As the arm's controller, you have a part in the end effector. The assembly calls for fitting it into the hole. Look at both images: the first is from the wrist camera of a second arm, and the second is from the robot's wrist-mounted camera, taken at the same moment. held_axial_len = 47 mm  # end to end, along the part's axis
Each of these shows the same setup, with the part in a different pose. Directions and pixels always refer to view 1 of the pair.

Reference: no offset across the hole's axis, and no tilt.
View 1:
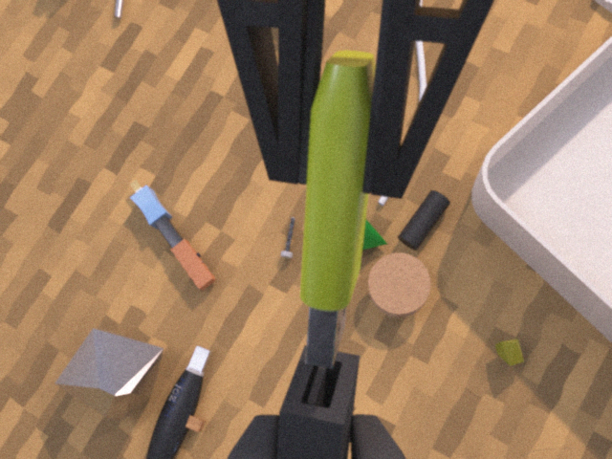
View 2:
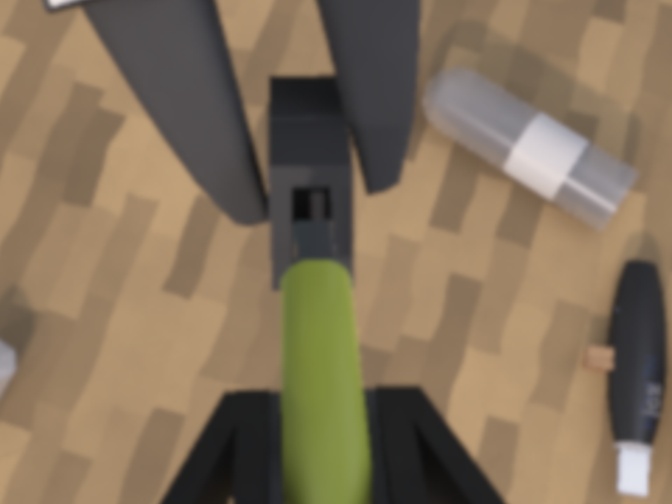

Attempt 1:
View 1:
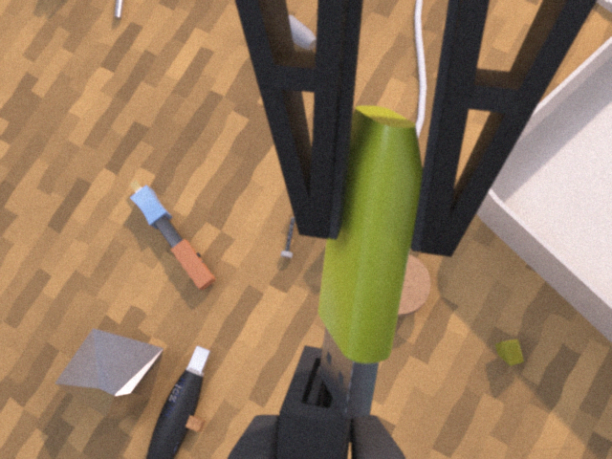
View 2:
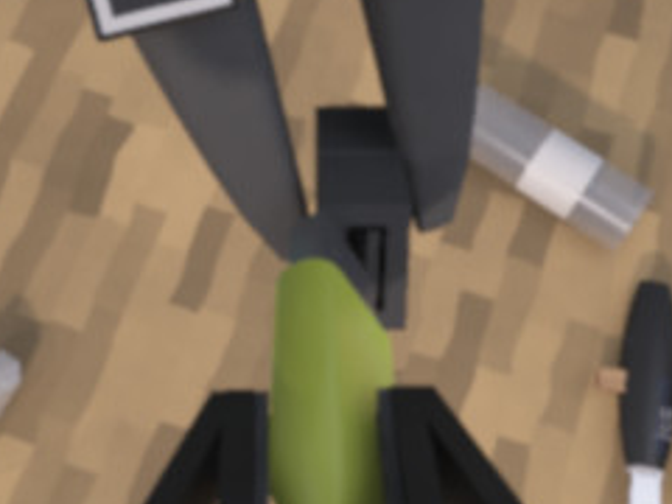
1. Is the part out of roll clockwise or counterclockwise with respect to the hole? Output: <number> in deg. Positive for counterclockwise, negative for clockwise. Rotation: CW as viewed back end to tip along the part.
+32
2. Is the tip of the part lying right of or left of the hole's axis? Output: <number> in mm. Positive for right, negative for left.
+4
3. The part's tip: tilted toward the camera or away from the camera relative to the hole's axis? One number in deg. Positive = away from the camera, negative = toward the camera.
-2
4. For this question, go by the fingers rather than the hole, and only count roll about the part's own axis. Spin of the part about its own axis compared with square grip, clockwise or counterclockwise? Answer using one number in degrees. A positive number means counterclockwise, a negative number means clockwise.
+30
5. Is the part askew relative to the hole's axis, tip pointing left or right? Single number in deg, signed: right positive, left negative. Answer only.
-2
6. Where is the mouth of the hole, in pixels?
[322, 381]
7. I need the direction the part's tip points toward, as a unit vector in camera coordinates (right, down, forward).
[-0.09, 0.91, 0.41]

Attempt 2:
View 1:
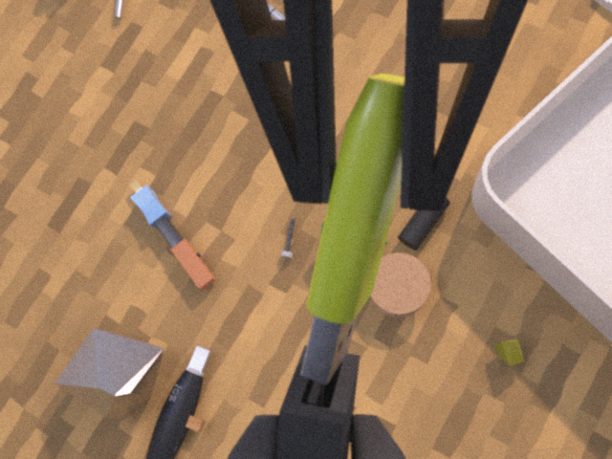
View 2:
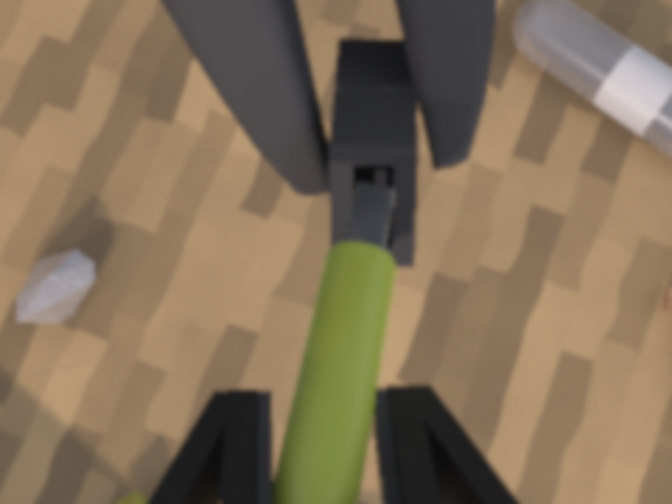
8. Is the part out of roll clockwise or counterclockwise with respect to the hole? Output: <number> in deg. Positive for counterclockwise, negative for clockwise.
-9
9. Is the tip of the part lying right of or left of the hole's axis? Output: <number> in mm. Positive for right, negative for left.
0
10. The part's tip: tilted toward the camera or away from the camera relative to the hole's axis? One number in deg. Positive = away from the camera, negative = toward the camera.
-5
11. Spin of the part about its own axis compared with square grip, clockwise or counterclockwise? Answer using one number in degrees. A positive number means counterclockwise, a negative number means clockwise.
-8
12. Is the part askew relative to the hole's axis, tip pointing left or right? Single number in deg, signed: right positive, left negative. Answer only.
-7
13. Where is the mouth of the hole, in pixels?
[322, 381]
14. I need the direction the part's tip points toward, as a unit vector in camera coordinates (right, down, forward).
[-0.19, 0.91, 0.36]

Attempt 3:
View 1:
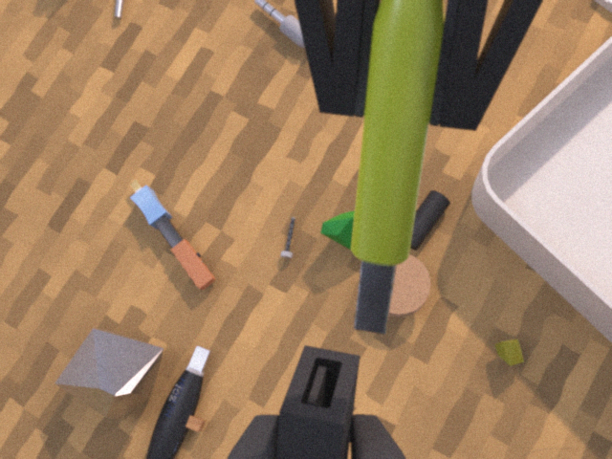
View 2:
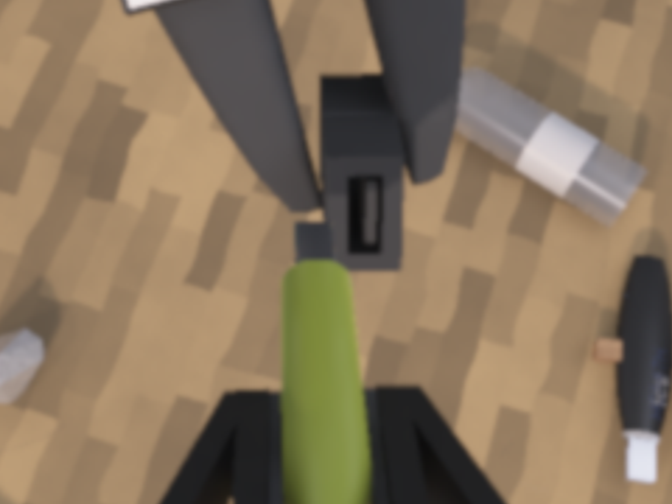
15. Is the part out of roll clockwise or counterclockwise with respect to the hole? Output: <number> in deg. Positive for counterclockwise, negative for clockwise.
0
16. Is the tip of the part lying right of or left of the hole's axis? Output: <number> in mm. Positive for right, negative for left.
+7
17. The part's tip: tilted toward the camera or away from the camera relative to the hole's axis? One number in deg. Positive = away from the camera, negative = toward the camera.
0
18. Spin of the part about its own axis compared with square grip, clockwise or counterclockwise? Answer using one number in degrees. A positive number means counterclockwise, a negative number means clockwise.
0
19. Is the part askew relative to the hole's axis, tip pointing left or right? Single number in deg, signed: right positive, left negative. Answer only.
0
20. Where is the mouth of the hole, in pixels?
[322, 381]
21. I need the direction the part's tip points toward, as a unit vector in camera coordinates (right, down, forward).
[-0.06, 0.90, 0.44]

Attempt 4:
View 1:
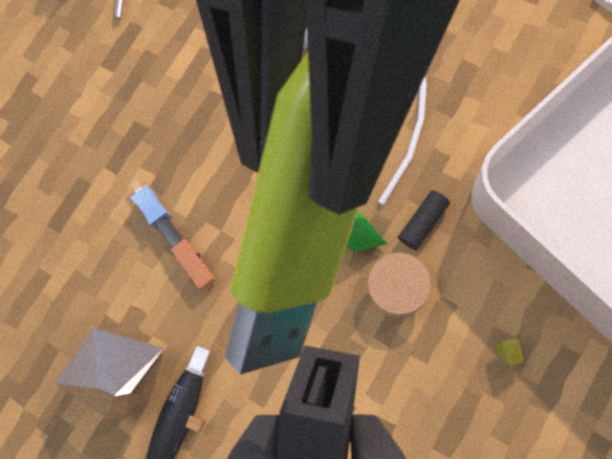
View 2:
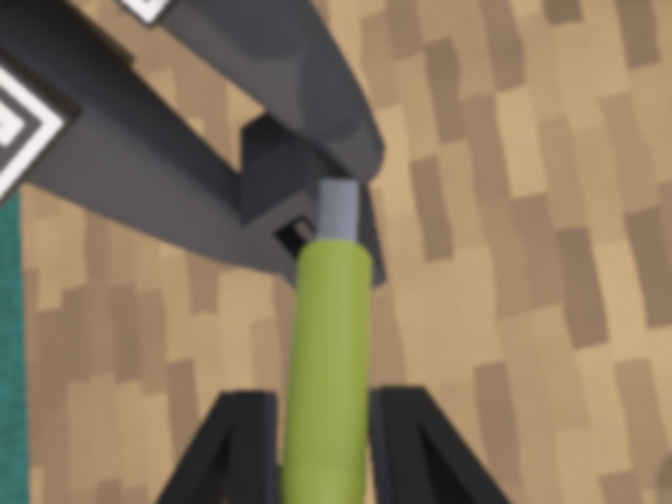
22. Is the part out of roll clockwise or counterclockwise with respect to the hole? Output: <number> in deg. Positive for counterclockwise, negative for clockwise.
-38
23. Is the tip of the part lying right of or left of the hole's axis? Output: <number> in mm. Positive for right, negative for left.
-10
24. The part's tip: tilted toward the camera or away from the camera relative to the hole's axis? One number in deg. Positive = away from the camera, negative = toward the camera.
-2
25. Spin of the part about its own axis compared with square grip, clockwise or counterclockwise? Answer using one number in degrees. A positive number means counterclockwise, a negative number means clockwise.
-3
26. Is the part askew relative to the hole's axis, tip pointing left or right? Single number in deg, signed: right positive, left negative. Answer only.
-12
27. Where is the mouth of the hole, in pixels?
[322, 381]
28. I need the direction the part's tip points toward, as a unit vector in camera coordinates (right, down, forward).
[-0.26, 0.88, 0.39]
